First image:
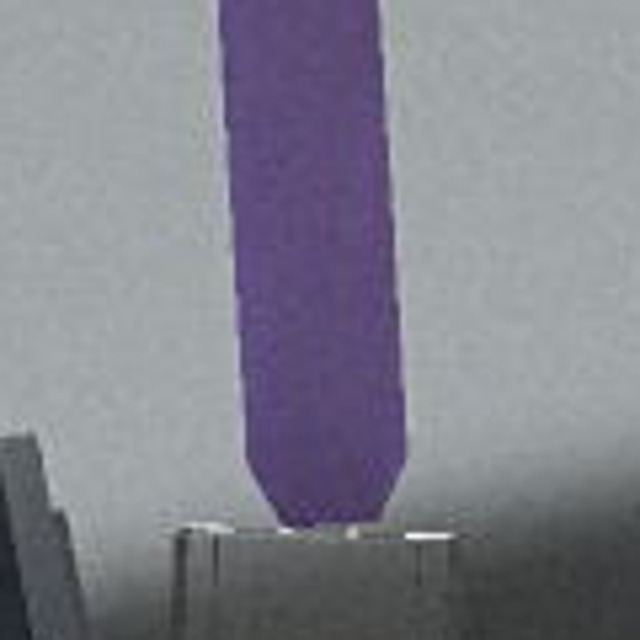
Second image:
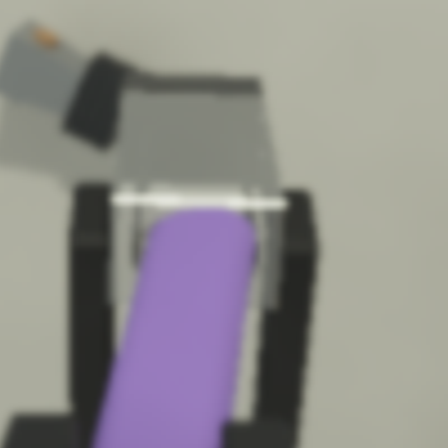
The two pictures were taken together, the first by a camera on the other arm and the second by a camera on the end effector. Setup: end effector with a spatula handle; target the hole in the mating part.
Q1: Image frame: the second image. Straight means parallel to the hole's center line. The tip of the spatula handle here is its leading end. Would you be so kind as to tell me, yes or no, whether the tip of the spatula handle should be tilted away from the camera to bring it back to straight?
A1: Yes

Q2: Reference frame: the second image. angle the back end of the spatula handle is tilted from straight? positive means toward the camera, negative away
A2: -4°

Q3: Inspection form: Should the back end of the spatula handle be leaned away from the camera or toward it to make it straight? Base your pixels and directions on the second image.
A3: The back end should be leaned 4° toward the camera.

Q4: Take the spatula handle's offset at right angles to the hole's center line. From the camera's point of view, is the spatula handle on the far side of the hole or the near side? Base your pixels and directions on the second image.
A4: The near side

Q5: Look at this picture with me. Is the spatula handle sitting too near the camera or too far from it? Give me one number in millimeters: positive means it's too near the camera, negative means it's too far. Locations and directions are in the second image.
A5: +4.0 mm

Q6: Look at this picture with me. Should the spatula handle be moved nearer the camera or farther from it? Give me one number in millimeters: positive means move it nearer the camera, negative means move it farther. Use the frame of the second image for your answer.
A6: -4.0 mm

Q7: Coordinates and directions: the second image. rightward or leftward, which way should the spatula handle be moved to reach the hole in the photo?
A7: leftward

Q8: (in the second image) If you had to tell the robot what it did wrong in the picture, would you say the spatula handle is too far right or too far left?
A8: I'd say it's too far right.

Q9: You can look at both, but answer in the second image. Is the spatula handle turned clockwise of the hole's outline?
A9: No.

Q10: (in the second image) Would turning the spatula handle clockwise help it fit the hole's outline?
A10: Yes.

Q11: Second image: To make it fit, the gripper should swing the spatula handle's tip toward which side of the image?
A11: Left

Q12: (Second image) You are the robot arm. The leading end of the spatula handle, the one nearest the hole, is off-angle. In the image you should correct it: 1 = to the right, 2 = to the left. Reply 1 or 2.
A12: 2

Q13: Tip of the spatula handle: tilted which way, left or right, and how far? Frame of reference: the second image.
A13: 6° to the right
